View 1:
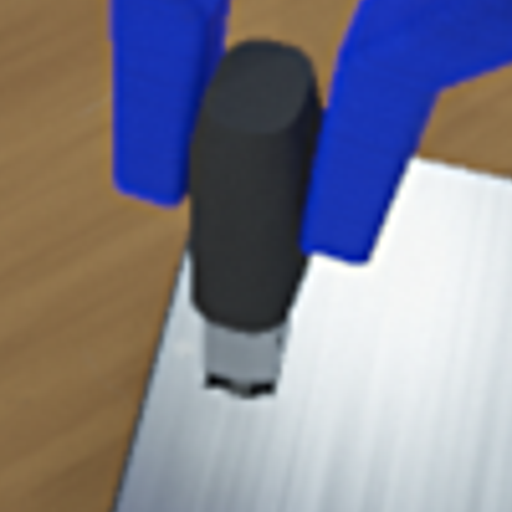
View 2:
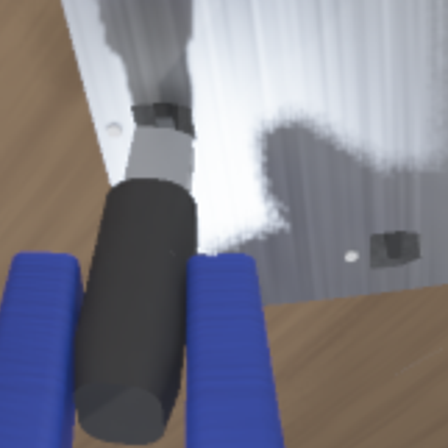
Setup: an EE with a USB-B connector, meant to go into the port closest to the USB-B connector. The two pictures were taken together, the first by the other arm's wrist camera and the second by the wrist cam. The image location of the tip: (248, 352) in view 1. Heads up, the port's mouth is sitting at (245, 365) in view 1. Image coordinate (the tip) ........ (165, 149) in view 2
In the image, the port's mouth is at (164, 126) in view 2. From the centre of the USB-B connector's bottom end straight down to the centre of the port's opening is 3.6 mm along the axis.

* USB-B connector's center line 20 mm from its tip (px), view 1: (253, 226)
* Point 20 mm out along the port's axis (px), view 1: (266, 252)
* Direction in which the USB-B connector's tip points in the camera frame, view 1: [0.06, 0.67, 0.74]
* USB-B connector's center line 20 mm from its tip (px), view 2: (144, 269)
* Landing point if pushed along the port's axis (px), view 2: (166, 130)
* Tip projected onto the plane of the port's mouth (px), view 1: (244, 371)
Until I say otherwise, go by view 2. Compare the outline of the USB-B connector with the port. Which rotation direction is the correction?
Counterclockwise
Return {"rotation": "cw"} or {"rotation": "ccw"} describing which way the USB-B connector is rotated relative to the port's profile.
{"rotation": "cw"}
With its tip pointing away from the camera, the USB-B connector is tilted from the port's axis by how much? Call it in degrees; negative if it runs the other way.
1
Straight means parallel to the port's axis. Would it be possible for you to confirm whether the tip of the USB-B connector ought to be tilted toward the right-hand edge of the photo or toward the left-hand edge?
It ought to be tilted toward the left-hand edge.
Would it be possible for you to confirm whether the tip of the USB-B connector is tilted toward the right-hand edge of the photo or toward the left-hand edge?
It is tilted toward the right-hand edge.
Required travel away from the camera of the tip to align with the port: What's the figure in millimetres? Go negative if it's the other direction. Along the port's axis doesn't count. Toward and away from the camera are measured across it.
-1
